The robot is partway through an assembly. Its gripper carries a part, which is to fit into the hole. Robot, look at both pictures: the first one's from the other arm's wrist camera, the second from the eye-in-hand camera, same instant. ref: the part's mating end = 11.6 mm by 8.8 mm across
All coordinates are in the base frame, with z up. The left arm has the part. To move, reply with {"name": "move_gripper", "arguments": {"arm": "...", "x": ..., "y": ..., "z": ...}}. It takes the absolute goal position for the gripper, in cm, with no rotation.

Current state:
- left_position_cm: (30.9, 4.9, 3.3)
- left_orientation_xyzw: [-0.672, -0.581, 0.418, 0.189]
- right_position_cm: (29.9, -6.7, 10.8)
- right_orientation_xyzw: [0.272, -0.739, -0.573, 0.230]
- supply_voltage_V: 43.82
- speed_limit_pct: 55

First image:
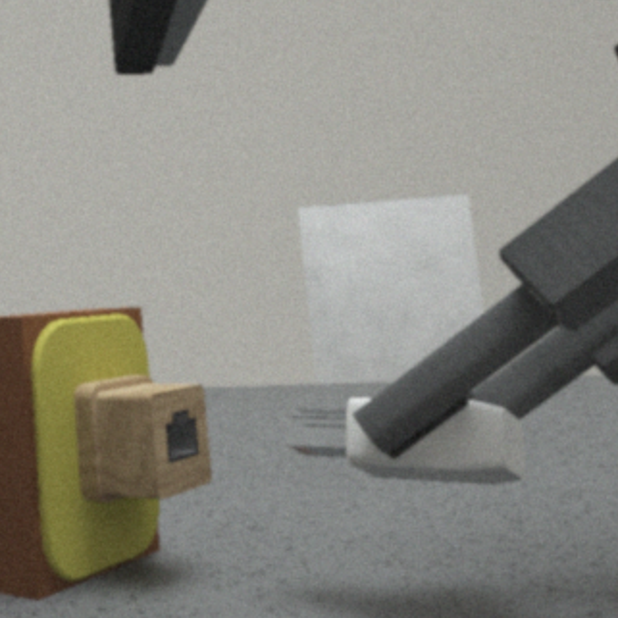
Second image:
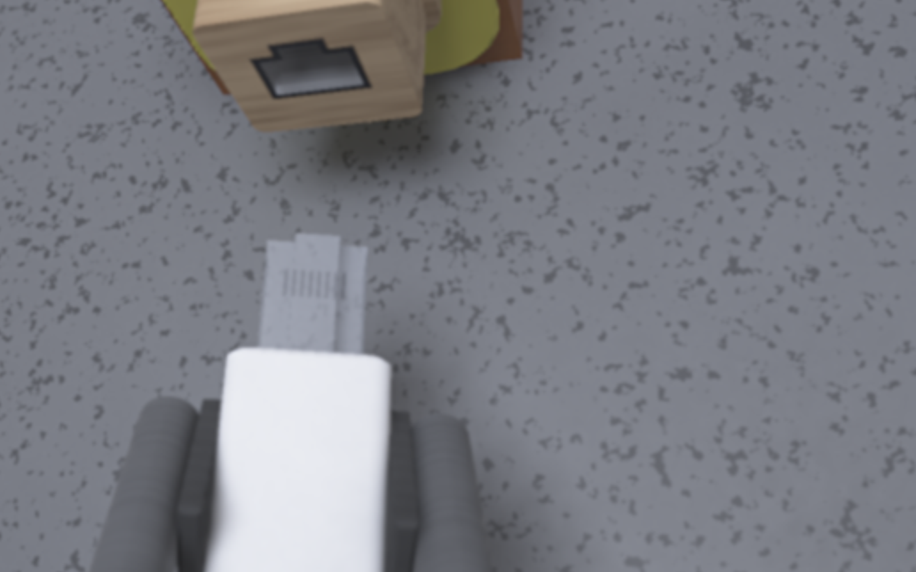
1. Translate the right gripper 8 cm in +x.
{"name": "move_gripper", "arguments": {"arm": "right", "x": 37.9, "y": -6.7, "z": 10.8}}
